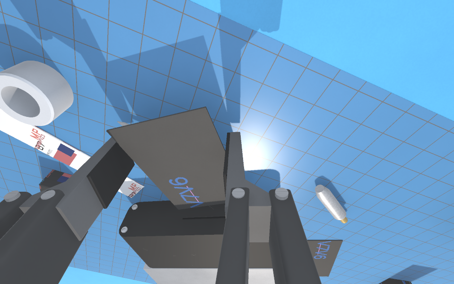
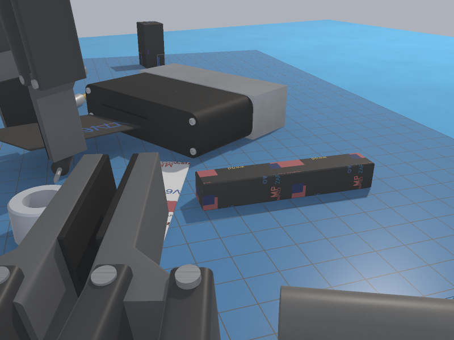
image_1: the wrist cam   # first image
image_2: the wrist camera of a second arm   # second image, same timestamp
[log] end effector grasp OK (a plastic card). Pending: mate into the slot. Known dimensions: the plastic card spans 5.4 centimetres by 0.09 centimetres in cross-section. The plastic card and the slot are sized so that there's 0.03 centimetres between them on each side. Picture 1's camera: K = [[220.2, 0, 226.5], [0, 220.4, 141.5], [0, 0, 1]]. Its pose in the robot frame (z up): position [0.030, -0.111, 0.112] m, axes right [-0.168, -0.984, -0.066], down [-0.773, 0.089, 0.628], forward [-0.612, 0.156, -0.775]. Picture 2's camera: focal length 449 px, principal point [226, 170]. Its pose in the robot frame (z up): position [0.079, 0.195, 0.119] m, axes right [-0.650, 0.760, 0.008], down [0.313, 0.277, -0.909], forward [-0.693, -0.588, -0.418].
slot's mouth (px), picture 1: [216, 217]
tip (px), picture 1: [211, 204]
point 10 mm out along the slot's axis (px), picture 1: [213, 209]
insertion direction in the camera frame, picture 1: [0.17, 0.77, 0.61]
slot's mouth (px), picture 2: [123, 111]
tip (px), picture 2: [114, 120]
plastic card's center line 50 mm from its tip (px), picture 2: [55, 131]
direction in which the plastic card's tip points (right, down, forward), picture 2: [0.56, -0.23, 0.80]
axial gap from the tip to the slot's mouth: 10.0 mm
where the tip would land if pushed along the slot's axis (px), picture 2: [125, 117]
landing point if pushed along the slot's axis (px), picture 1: [214, 212]
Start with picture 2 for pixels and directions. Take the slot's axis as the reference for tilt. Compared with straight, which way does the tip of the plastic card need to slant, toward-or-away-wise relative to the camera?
Toward the camera
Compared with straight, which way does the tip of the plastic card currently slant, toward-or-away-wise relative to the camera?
Away from the camera
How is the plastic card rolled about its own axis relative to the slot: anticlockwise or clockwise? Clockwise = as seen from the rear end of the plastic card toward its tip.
anticlockwise
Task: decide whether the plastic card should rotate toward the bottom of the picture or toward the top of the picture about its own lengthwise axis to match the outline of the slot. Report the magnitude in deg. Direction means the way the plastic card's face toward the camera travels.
down, 2°
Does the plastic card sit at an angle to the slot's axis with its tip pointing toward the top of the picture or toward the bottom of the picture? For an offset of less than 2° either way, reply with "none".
down
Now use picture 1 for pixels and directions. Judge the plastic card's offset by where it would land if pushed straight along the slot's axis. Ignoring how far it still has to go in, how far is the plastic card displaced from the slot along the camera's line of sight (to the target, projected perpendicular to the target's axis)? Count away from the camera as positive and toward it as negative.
+4.8 mm
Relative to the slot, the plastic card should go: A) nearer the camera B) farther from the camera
A
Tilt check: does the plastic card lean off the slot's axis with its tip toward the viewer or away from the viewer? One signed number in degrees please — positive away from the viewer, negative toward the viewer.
4
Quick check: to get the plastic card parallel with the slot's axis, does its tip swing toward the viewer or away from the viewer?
toward
